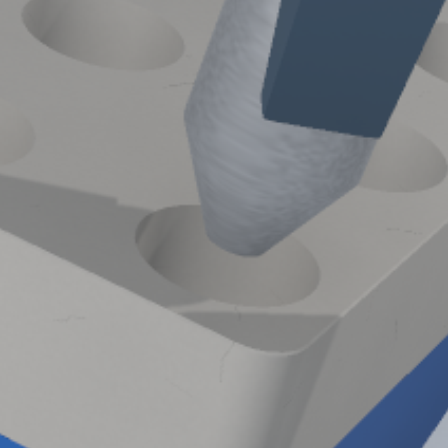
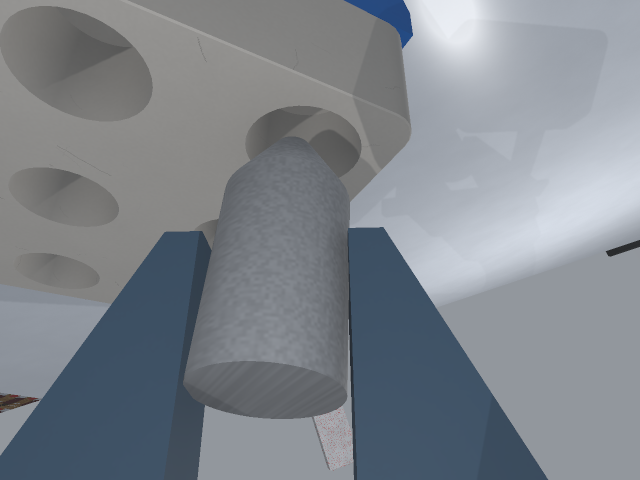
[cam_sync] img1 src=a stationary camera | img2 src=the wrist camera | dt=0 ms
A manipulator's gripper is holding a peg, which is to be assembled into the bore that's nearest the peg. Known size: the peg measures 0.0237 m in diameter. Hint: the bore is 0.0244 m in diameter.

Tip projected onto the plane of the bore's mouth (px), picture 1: [233, 247]
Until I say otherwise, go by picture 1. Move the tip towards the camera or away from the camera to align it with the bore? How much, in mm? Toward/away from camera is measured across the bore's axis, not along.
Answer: Towards, 2.1 mm
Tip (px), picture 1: [235, 240]
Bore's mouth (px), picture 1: [227, 254]
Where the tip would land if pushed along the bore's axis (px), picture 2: [293, 147]
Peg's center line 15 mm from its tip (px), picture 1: [275, 137]
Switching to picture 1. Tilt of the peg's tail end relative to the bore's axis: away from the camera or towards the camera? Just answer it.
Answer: Away
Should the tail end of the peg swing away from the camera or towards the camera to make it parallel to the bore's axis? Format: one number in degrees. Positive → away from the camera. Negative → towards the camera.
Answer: -3
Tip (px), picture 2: [293, 151]
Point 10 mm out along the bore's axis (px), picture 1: [246, 186]
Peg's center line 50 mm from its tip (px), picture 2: [266, 386]
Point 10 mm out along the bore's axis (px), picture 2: [302, 187]
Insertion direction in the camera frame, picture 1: [-0.22, 0.78, 0.58]
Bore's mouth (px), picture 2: [303, 149]
